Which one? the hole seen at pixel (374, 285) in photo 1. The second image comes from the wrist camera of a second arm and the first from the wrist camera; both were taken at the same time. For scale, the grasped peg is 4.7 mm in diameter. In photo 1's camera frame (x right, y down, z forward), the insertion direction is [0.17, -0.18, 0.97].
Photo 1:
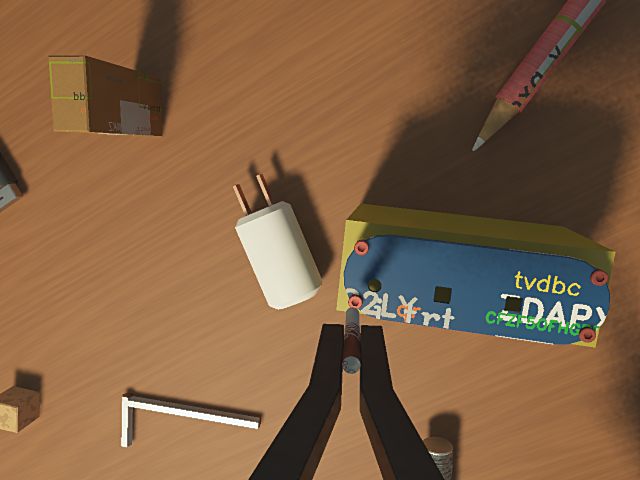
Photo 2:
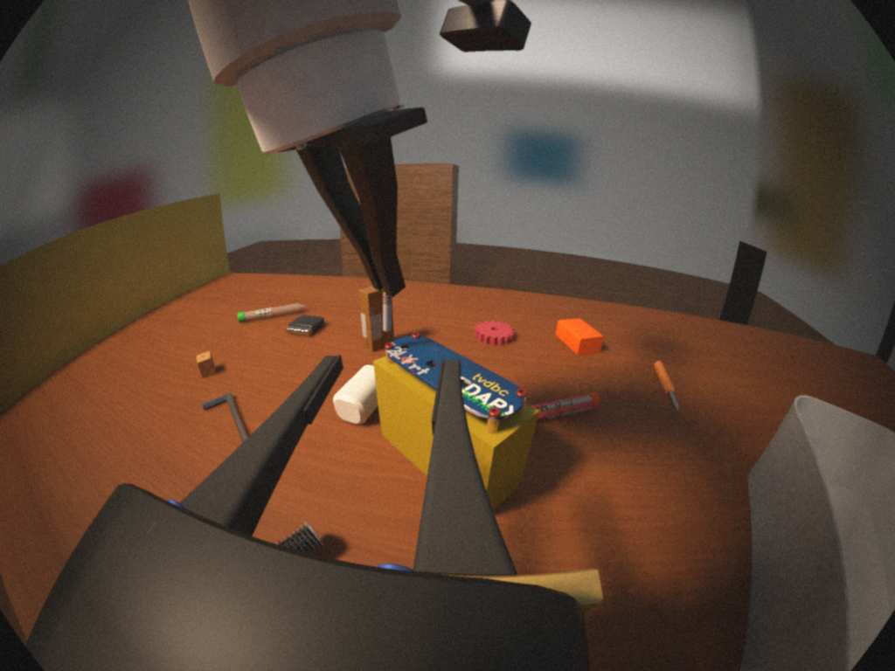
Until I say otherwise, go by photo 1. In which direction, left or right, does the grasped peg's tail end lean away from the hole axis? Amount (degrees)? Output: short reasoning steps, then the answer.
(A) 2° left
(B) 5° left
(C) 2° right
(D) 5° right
Tip at (352, 313)
30 mm back along its center line: (351, 346)
If it were straight, that would be at (341, 346)
The difference has a component of 9.5 px right
At about 3.56 px/mm, that's 9.5 / 3.56 = 2.7 mm
Its tail end leans asin(2.7 / 30) = 5° that way, so its tip points left
So: D

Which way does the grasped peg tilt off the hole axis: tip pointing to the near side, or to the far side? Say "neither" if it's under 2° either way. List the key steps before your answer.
If it were straight, the grasped peg would be seen about 19° from end-on
It's seen about 18° from end-on
Its tail end leans 19 - 18 = 1° to the near side, so its tip points to the far side
So: neither

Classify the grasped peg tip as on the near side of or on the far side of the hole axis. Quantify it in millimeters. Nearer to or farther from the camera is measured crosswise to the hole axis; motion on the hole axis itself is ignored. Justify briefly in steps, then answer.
Photo 1: tip at (352, 313), hole at (374, 285)
Photo 2: tip at (387, 329), hole at (404, 347)
Let g be the gap along the axis, d the offset away from photo 1's camera, and s the offset to the right in photo 1
s ≈ -4.7 mm
In photo 1 it looks 11.0 mm out along the axis: 0.26 g + 0.96 d + 0.05 s = 11.0
In photo 2 it looks 10.6 mm out along the axis: 0.88 g - 0.22 d - 0.43 s = 10.6
Solving: g = 11.9 mm, d = 8.5 mm
So: far side, 8.5 mm
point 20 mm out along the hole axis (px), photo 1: (370, 301)
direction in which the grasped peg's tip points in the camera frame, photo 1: [0.07, -0.17, 0.98]
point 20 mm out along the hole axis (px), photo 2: (403, 315)
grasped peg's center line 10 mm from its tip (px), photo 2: (387, 313)
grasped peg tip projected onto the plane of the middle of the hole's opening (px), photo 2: (388, 347)
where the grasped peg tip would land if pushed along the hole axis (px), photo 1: (355, 303)

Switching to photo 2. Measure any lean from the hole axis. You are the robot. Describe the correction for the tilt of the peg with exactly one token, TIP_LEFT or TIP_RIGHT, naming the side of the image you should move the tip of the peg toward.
TIP_RIGHT

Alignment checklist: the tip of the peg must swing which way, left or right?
right
